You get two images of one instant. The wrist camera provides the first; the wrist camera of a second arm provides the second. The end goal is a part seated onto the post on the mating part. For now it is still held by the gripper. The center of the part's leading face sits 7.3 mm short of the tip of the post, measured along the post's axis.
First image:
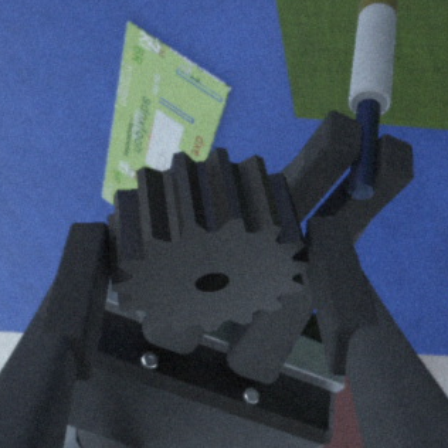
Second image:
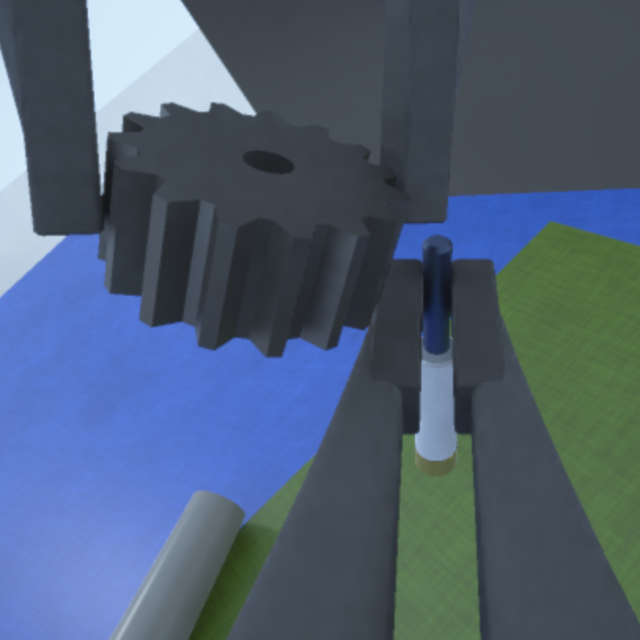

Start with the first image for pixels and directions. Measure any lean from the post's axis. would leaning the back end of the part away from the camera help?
yes

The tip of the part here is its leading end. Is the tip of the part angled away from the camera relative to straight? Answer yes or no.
yes

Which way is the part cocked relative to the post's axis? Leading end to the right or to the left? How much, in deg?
left, 19°

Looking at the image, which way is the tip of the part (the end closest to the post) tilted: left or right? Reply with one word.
left

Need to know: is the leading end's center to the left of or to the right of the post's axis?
left

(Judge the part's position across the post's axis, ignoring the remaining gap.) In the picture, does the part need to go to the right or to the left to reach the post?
It needs to go to the right.

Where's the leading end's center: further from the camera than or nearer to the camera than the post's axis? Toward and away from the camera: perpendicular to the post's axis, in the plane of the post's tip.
further

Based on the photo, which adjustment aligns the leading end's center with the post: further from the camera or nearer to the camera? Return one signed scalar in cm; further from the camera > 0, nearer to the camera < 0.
-0.64

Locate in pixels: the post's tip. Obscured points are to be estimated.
x=360, y=194

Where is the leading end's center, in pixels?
x=200, y=214

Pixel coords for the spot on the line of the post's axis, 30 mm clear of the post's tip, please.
x=348, y=322

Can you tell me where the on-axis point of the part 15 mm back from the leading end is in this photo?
x=210, y=271

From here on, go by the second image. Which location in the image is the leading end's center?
x=247, y=270

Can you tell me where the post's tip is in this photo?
x=437, y=240

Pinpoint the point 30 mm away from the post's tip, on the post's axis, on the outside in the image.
x=438, y=75

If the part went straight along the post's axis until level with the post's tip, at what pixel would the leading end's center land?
x=255, y=307

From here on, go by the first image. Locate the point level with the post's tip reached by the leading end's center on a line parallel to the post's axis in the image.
x=207, y=188

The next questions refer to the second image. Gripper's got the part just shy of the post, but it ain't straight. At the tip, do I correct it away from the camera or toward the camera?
Away

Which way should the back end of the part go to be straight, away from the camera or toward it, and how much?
Toward the camera, 8 degrees.
